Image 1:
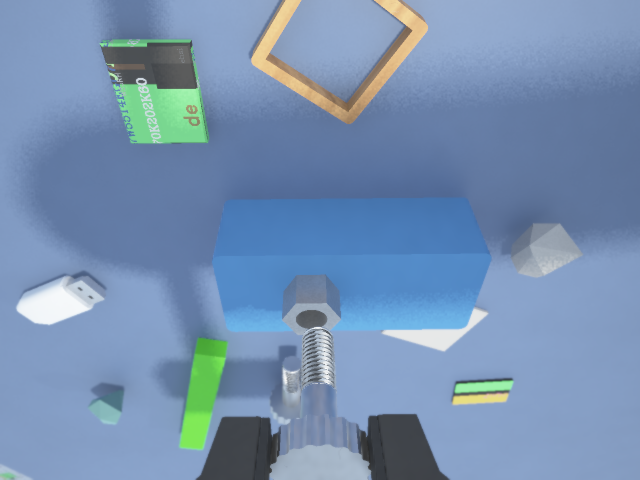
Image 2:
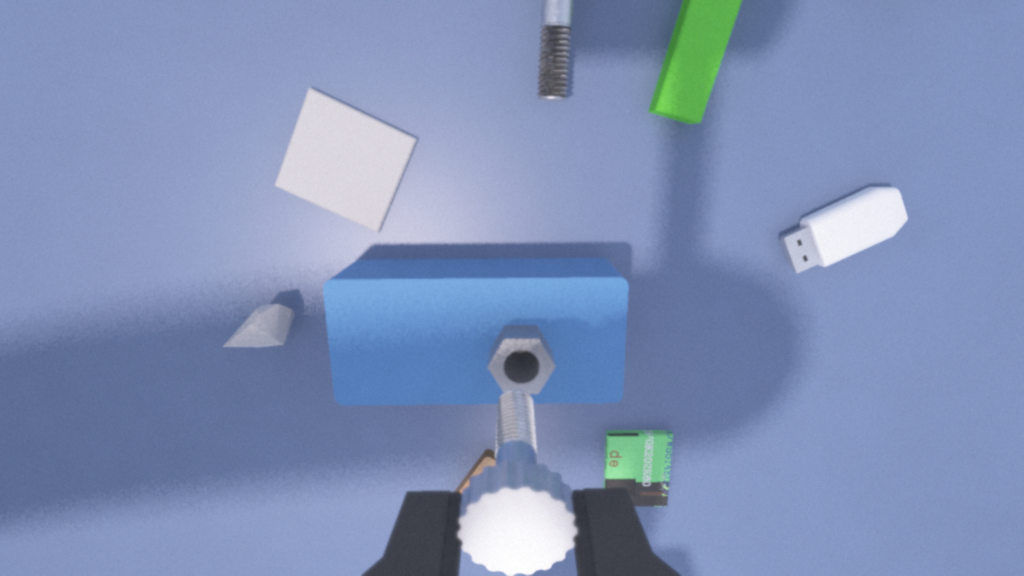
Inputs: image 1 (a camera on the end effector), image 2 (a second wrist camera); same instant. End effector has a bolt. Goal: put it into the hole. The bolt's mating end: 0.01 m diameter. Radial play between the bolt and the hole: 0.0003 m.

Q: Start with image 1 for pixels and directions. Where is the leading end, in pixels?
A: (317, 337)

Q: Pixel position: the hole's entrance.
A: (311, 319)

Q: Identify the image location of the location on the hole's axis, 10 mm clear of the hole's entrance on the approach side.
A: (311, 344)

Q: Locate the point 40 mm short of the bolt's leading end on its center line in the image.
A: (319, 460)

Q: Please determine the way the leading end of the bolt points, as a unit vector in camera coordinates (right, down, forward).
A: [-0.01, -0.56, 0.83]

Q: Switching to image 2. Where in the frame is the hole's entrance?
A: (521, 366)

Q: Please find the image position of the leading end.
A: (515, 402)

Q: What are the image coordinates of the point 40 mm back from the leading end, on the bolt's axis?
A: (517, 520)

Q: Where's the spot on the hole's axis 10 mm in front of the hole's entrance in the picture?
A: (522, 381)

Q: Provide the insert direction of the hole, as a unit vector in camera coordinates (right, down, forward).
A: [0.00, -0.25, 0.97]

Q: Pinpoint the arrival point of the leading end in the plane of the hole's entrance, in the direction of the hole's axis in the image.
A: (515, 385)

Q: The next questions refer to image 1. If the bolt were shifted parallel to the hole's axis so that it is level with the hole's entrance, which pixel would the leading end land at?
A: (317, 308)

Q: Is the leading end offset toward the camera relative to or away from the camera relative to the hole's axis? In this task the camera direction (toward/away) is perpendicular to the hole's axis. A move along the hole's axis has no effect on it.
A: toward

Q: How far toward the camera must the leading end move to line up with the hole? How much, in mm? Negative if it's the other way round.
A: -5.9

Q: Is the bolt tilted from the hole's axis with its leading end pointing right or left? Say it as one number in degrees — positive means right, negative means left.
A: 0.0

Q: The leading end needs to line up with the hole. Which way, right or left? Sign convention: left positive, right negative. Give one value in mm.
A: 2.0

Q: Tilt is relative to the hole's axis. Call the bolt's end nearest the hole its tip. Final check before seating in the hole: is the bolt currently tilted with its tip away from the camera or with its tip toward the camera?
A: It is tilted with its tip 8.9° away from the camera.

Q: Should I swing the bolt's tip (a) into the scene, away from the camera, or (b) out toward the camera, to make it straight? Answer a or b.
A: b

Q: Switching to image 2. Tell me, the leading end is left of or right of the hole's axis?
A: left

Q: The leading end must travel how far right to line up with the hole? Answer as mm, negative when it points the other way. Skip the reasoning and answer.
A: 2.1

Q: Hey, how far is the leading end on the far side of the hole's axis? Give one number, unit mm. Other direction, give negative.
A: 5.8
